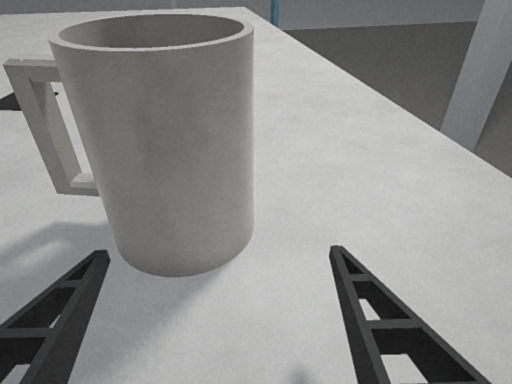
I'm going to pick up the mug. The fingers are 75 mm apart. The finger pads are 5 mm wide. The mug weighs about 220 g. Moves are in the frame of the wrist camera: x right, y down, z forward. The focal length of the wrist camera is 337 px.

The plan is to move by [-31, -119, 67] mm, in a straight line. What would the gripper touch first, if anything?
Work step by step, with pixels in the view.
Path of the gripper's tip: [220, 252] to [174, 10]
Height above the table: 38 mm to 96 mm
After 33 mm, a finger hits the mug at [108, 181].
Answer: The mug

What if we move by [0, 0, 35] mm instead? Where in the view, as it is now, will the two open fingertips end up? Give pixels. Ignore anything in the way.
[143, 240] and [312, 237]

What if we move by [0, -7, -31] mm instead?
[53, 248] and [356, 242]

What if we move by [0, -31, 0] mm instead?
[108, 163] and [328, 160]

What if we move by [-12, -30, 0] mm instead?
[74, 165] and [295, 162]
